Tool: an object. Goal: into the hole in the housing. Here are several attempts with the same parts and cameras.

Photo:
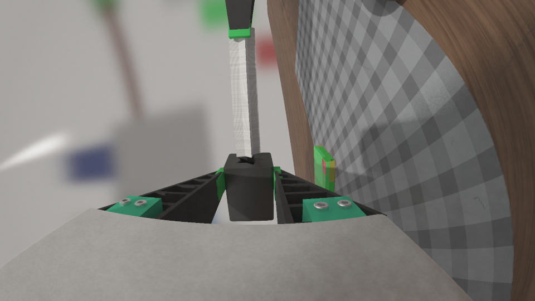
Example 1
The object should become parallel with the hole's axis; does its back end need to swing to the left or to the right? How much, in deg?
Right, 1°
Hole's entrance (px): (249, 159)

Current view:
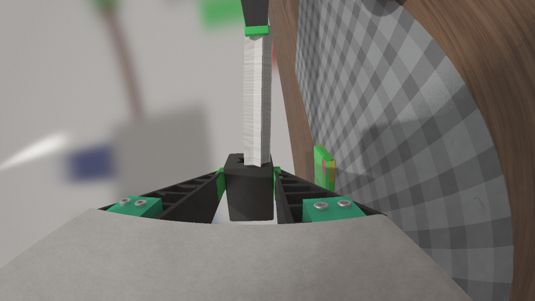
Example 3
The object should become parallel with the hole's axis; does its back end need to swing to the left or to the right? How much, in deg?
Left, 2°
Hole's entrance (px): (249, 159)

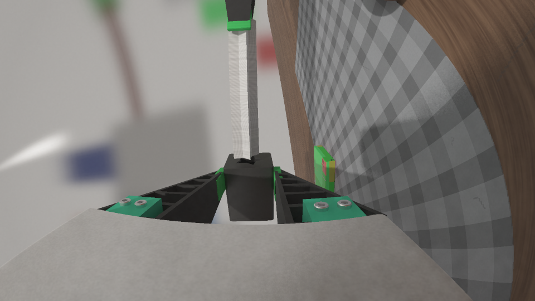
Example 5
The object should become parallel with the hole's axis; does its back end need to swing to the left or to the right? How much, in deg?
0°
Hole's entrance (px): (249, 159)

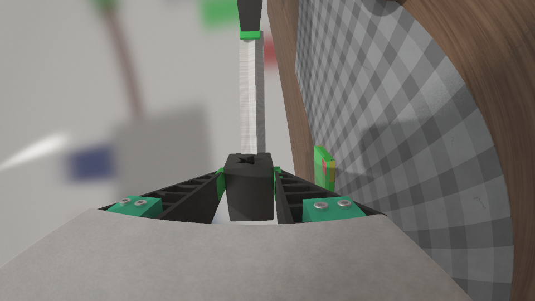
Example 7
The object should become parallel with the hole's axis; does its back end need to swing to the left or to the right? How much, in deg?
Left, 1°
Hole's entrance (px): (249, 159)

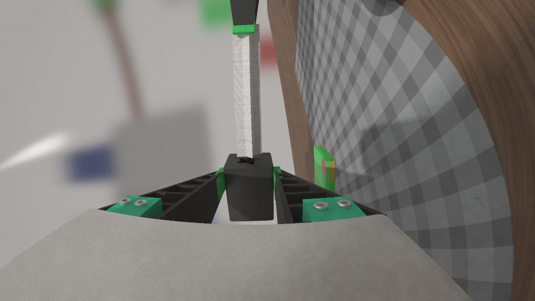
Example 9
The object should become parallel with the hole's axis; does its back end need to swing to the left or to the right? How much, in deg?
0°
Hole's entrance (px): (249, 159)

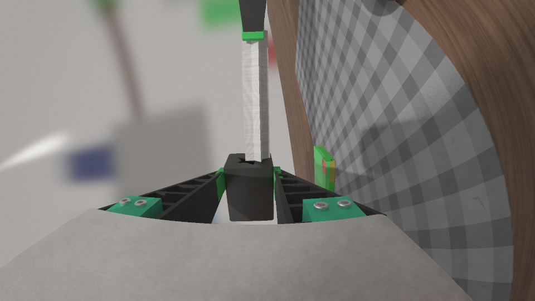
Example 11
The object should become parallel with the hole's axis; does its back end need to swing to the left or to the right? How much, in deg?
0°
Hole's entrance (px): (249, 159)

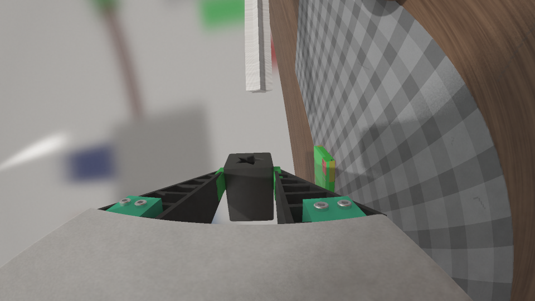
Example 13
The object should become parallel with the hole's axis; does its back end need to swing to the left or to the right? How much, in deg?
Right, 1°
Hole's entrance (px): (249, 159)

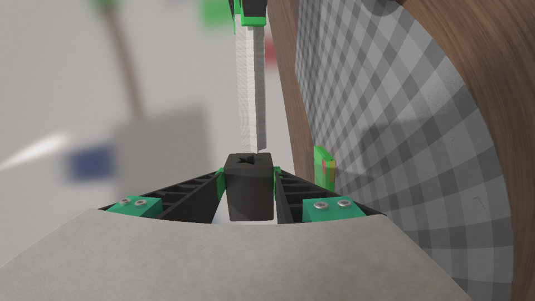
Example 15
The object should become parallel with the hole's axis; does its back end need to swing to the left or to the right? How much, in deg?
Right, 1°
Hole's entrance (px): (249, 159)
